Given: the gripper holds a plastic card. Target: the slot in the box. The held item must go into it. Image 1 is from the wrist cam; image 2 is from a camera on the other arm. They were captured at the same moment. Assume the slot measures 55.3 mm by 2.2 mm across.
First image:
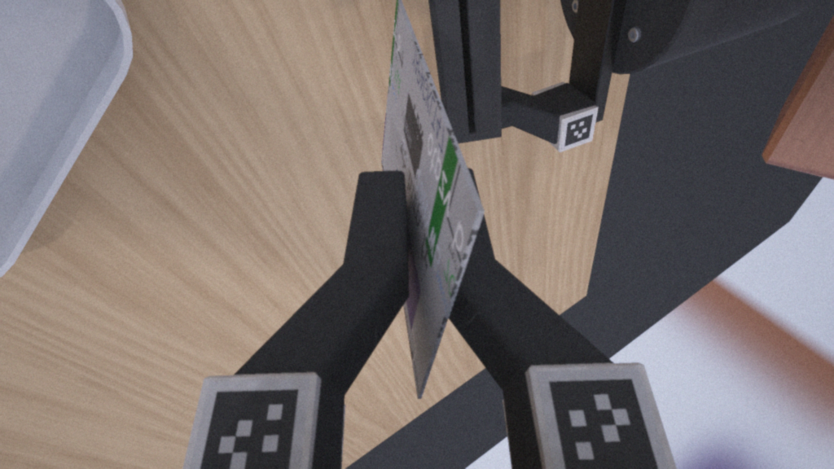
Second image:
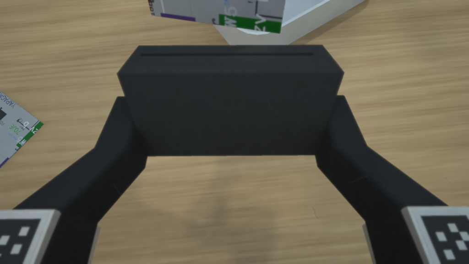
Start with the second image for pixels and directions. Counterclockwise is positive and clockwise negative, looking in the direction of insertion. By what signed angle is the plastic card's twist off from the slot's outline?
-17°
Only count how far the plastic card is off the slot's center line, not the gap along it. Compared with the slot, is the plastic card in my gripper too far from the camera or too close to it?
It's too far from the camera.
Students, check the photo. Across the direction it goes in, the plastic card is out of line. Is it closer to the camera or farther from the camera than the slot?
Farther
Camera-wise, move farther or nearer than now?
Nearer
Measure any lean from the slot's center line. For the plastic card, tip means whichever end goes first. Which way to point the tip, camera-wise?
Toward the camera.
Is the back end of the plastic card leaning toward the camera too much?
Yes
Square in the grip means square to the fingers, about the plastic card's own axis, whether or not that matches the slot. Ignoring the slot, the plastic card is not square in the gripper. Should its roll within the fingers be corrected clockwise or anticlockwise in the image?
Anticlockwise
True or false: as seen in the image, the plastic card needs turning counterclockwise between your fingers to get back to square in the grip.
True
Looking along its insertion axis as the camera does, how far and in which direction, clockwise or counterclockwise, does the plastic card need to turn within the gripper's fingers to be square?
It needs to turn 9° counterclockwise in the fingers.
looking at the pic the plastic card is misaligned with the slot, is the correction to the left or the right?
to the right
